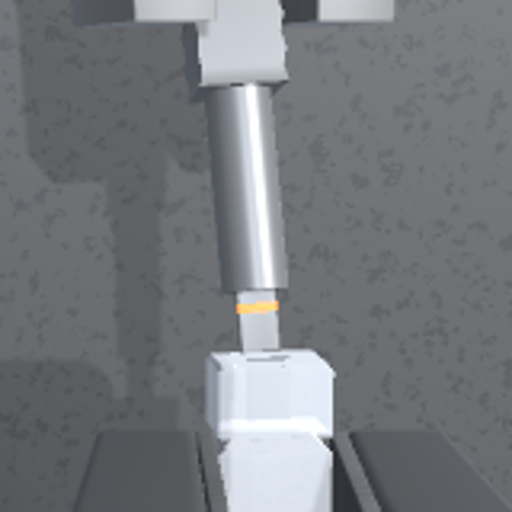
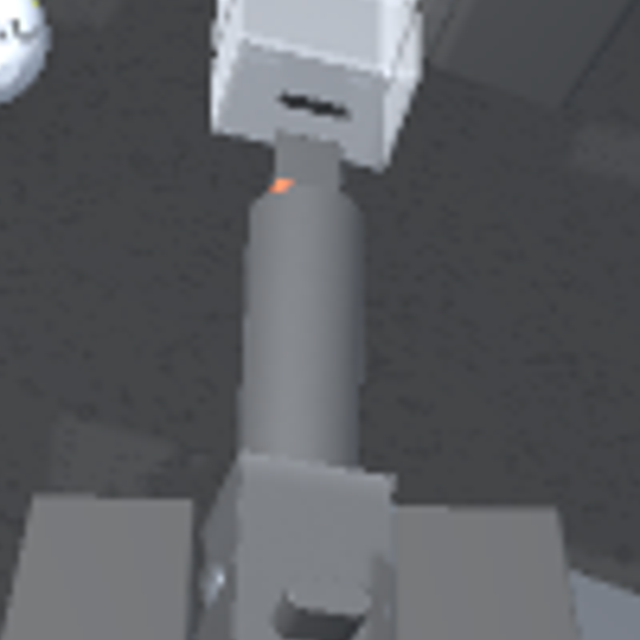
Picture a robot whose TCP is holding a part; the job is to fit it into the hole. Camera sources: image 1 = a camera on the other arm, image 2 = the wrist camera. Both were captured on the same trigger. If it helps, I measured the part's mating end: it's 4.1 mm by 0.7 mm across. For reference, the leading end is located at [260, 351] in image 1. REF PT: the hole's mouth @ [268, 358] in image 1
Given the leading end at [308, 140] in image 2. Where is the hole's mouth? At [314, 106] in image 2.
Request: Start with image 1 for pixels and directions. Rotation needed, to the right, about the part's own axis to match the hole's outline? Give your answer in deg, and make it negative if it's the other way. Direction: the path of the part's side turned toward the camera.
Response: -1
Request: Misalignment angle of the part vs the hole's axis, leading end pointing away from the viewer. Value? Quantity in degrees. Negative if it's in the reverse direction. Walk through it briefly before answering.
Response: If it were straight, the part would be seen about 79° from end-on
It's seen about 91° from end-on
Its back end leans 91 - 79 = 12° away from the viewer, so its leading end points toward the viewer
So: -12
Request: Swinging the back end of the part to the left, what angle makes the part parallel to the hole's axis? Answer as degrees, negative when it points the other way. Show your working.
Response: Leading end at [260, 351]
30 mm back along its center line: [232, 51]
If it were straight, that would be at [262, 41]
The difference has a component of 30.1 px to the left
At about 10.33 px/mm, that's 30.1 / 10.33 = 2.9 mm
Its back end leans asin(2.9 / 30) = 6° that way, so its leading end points to the right
So: -6
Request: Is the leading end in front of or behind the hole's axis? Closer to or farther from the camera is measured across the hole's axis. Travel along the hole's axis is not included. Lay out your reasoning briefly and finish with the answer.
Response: Image 1: leading end at [260, 351], hole at [268, 358]
Image 2: leading end at [308, 140], hole at [314, 106]
Let g be the gap along the axis, d the offset away from image 1's camera, and s the offset to the right in image 1
s ≈ -0.8 mm
In image 1 it looks 0.7 mm out along the axis: 0.98 g + 0.2 d = 0.7
In image 2 it looks 2.0 mm out along the axis: 0.6 g + 0.71 d - 0.37 s = 2.0
Solving: g = 0.3 mm, d = 2.2 mm
So: Behind
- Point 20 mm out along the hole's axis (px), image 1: [269, 151]
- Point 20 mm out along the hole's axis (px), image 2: [310, 327]
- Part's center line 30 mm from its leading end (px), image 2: [295, 570]
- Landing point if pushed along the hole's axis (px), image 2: [308, 137]
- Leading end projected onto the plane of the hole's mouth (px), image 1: [260, 353]
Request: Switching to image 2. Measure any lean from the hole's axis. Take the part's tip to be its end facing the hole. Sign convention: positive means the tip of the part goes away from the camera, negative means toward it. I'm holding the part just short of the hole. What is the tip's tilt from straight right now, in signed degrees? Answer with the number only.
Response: -13
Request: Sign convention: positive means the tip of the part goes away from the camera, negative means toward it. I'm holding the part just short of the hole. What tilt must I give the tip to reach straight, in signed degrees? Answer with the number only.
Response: 13
